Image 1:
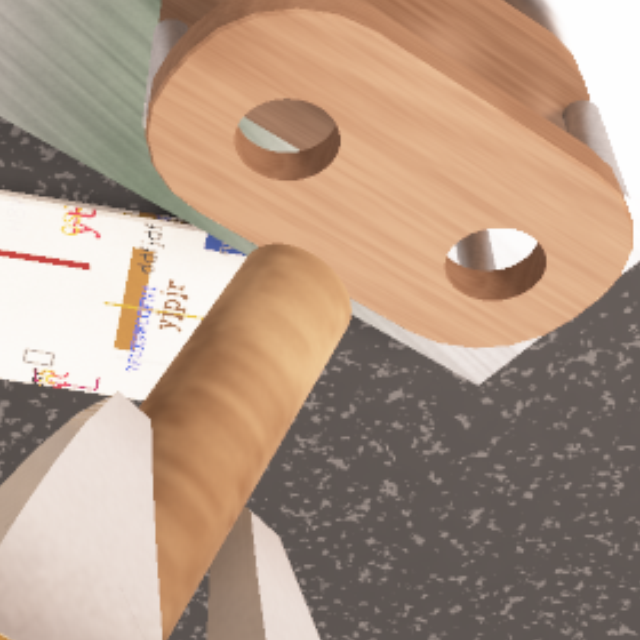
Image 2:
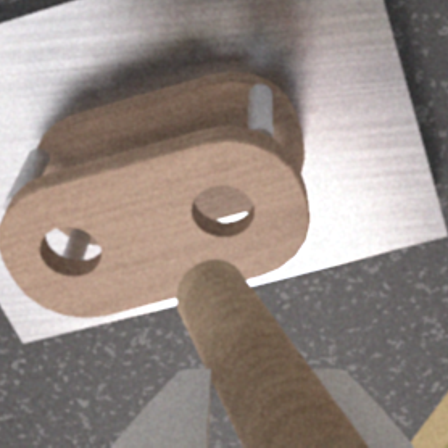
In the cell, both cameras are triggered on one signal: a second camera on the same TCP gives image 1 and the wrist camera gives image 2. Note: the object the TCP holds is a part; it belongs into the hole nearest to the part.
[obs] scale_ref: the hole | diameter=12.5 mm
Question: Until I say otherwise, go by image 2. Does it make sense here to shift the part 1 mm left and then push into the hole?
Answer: No. That move goes the wrong way. Tilt the part's tail end 16 deg left and 20 deg away from the camera, pivoting on its tip. Shift the part 1 mm right. Then slide it straight in.

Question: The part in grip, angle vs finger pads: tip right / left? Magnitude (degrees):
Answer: left, 17 deg

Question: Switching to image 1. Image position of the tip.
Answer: [295, 293]

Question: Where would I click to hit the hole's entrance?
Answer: [287, 140]

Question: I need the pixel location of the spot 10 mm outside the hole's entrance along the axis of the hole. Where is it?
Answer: [288, 198]

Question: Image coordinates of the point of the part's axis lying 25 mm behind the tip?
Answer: [181, 470]

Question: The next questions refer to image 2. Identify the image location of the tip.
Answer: [211, 294]

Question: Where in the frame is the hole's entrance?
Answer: [223, 211]

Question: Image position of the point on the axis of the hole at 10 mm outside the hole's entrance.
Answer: [220, 244]

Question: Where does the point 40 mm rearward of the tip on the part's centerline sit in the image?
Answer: [288, 423]

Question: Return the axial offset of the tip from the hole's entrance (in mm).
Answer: 23 mm

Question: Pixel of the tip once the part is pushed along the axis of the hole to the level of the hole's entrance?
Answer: [218, 211]

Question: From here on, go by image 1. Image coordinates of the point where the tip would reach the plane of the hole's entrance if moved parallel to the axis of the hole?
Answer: [291, 145]

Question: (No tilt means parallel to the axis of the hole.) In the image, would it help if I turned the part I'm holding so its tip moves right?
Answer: No

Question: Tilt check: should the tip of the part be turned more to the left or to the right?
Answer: left
